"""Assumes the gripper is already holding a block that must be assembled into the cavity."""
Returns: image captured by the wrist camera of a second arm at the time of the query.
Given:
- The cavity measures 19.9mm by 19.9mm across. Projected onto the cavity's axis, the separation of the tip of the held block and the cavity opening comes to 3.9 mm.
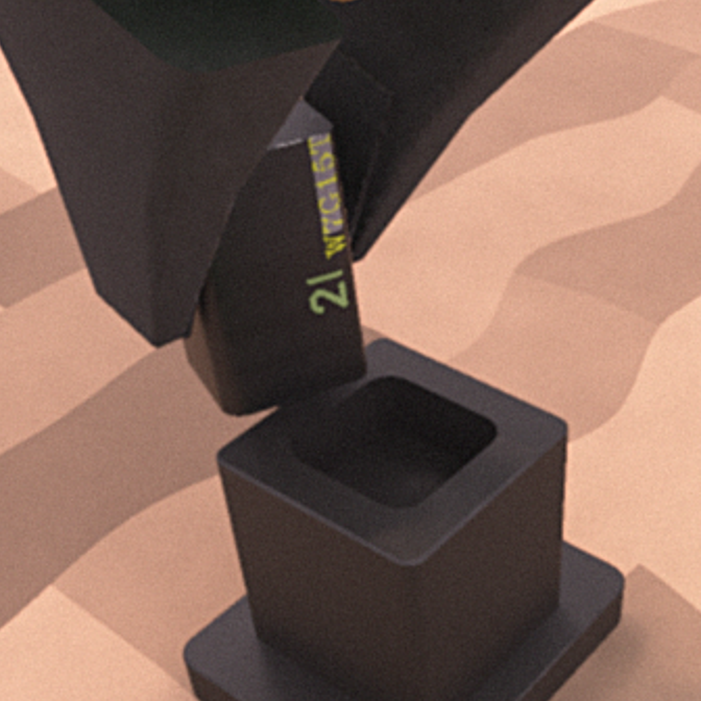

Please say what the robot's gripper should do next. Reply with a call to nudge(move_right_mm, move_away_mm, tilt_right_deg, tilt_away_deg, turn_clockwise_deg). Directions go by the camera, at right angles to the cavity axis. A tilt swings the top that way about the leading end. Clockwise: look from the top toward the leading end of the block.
nudge(13.1, -12.0, 2, -5, -24)

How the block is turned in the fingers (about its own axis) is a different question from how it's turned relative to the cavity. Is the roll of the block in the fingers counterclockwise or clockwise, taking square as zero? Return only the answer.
clockwise

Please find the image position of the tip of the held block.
(276,363)

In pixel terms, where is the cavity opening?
(394,438)

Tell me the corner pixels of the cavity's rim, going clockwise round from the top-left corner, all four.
(276,448), (385,369), (509,428), (404,517)

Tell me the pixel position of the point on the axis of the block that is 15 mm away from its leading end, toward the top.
(253,250)

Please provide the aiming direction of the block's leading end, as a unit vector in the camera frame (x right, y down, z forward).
[0.04, 0.74, 0.67]

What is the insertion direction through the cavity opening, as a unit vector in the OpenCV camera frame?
[-0.01, 0.68, 0.73]

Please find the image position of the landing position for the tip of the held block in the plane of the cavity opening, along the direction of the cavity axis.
(280,389)
